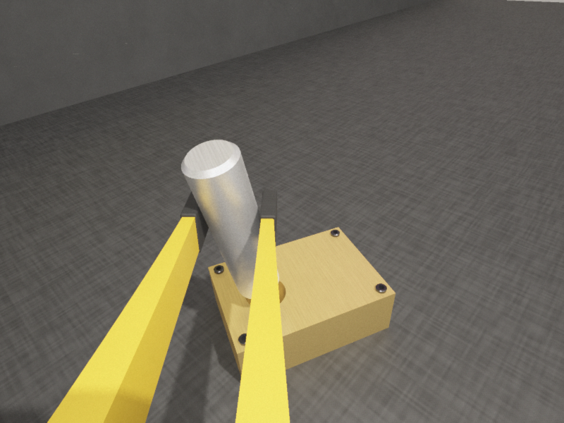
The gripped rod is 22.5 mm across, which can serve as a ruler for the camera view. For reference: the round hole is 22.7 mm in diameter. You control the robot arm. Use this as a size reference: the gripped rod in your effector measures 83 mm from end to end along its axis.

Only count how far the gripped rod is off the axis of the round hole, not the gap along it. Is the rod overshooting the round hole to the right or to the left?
left

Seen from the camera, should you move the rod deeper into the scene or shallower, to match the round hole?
Deeper

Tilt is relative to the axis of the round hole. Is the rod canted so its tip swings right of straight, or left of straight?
Right

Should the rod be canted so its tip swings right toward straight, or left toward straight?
Left

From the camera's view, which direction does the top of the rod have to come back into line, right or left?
Right

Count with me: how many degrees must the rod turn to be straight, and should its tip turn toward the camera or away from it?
7 degrees, toward the camera.

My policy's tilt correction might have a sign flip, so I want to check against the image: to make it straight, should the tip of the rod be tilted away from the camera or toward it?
The tip should be tilted toward the camera.

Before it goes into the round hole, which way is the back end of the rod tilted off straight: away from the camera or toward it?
The back end is tilted 7° toward the camera.
